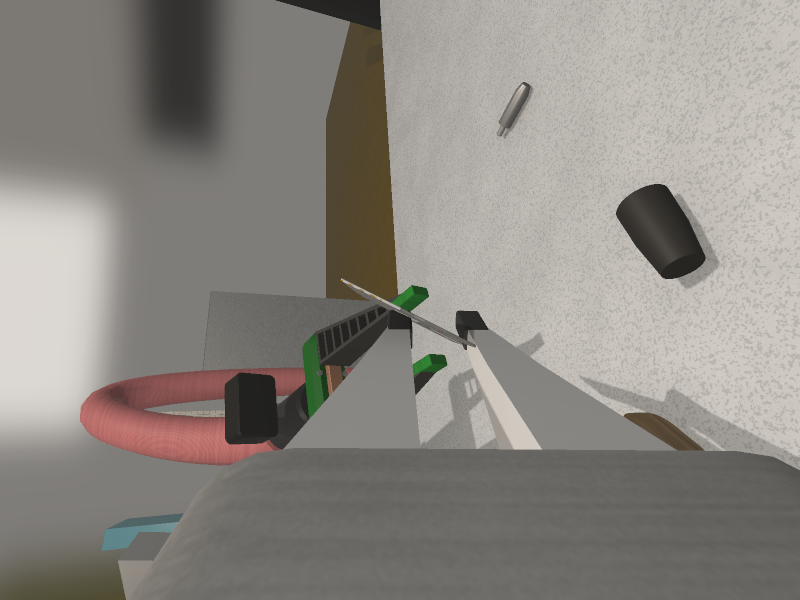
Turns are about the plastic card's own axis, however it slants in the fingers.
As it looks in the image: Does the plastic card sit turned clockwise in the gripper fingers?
Yes

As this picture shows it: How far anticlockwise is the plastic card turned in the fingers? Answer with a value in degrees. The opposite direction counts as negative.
-26
